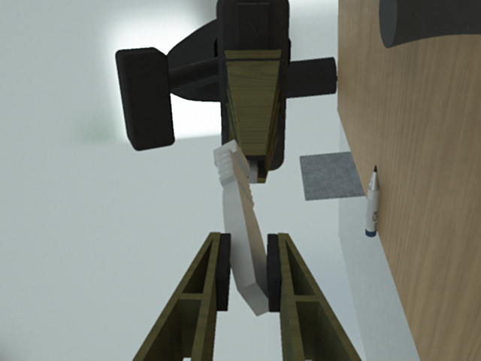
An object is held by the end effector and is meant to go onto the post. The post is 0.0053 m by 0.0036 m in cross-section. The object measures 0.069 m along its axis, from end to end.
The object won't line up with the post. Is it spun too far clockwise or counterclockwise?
It's spun 26.1° too far counterclockwise.
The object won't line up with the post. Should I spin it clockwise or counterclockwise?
Spin it 26.1° clockwise.
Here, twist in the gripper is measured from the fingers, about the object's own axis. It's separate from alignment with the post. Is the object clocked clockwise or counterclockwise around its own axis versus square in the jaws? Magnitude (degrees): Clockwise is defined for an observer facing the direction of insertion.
26.8° counterclockwise
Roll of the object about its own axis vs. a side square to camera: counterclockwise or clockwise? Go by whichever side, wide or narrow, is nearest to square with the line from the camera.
counterclockwise
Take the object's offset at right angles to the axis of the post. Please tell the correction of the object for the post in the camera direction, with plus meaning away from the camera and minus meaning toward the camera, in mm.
+9.8 mm
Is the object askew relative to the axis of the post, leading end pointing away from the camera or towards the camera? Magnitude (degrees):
2.7° towards
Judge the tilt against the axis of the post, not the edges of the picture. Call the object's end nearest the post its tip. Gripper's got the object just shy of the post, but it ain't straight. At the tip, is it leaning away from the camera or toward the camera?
Toward
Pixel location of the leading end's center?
(230, 156)
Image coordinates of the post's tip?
(253, 178)
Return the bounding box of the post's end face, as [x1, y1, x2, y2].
[248, 171, 257, 184]
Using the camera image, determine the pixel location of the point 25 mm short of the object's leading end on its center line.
(237, 192)
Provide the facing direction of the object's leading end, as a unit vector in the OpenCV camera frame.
[-0.10, -0.51, 0.85]
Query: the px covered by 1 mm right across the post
2.6
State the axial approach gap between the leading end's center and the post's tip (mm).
2.5
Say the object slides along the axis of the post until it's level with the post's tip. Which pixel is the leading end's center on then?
(230, 153)
